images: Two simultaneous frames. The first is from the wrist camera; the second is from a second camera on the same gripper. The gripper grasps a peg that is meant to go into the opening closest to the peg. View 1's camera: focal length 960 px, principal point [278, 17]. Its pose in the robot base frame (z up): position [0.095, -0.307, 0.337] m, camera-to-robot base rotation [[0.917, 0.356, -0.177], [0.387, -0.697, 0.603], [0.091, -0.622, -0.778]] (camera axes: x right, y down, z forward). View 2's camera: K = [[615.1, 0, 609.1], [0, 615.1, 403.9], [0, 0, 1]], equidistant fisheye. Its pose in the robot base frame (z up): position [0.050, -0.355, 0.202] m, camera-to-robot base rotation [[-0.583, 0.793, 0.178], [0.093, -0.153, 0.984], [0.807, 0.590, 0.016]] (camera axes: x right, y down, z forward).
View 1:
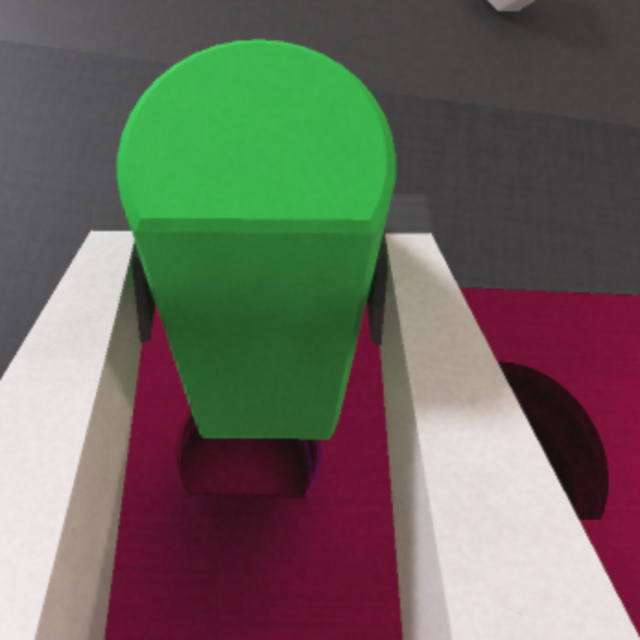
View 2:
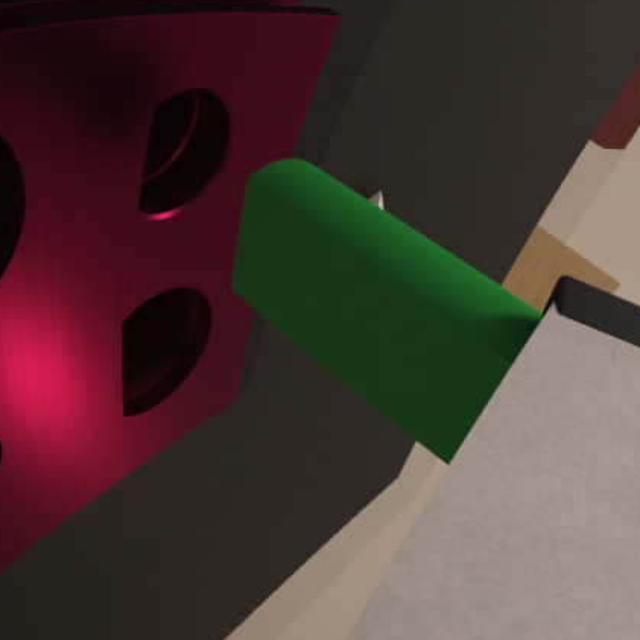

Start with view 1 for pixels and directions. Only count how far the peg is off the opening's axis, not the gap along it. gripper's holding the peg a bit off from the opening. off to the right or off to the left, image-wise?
to the right

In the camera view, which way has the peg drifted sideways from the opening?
To the right

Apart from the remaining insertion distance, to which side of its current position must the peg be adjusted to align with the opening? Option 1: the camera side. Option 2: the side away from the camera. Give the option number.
1

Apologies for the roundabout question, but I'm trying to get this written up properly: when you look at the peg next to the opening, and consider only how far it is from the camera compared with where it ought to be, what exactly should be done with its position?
Move it closer to the camera

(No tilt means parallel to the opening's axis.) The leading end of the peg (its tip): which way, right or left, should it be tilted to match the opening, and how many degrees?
Left, 4°

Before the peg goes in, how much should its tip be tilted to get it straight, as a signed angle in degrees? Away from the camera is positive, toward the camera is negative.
-6°

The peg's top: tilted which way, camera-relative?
Toward the camera.
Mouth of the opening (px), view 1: [249, 448]
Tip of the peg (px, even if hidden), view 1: [266, 393]
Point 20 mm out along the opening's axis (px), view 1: [255, 425]
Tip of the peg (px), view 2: [268, 224]
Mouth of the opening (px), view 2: [179, 155]
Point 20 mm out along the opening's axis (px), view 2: [223, 191]
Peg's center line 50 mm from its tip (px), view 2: [424, 339]
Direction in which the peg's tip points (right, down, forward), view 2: [-0.82, -0.56, 0.10]
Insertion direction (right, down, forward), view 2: [-0.81, -0.59, -0.02]
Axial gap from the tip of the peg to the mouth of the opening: 35.1 mm
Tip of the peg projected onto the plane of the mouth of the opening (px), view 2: [186, 158]
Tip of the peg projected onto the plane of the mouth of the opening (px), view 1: [255, 437]
